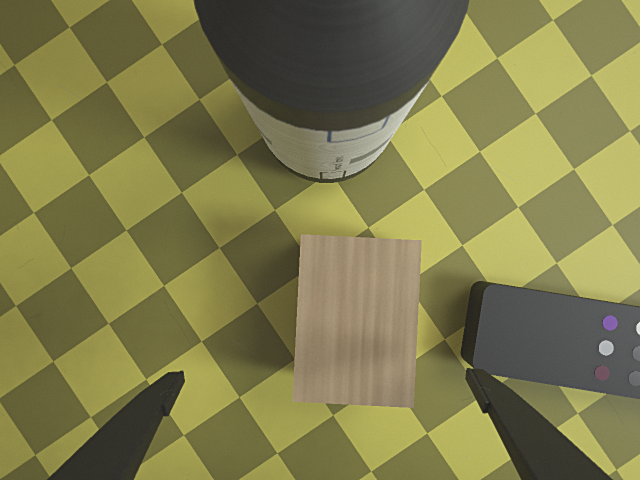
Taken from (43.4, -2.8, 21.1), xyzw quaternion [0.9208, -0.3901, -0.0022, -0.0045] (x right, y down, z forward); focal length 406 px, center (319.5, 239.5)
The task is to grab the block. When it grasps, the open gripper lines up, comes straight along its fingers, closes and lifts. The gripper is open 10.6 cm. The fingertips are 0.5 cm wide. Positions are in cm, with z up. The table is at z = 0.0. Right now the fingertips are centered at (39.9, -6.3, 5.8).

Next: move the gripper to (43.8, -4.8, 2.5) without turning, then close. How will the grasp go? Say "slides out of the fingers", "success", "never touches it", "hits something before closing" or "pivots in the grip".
success

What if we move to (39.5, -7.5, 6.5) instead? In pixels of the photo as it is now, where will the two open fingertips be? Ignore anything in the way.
(192, 414) and (488, 411)

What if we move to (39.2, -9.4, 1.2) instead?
(252, 398) and (469, 396)

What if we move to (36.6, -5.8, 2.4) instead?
(152, 394) and (382, 392)

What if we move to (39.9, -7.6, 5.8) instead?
(209, 400) and (490, 397)
